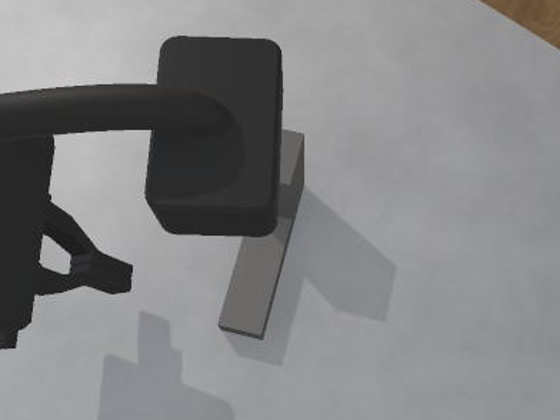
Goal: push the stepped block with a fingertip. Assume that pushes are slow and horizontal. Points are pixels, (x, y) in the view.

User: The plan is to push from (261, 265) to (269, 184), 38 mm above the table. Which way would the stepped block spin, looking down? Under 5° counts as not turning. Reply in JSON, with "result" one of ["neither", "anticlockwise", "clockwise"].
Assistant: {"result": "neither"}

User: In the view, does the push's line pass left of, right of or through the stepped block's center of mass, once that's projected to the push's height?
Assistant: Through it

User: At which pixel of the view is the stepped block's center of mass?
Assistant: (269, 215)

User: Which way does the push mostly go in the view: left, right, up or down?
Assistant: up
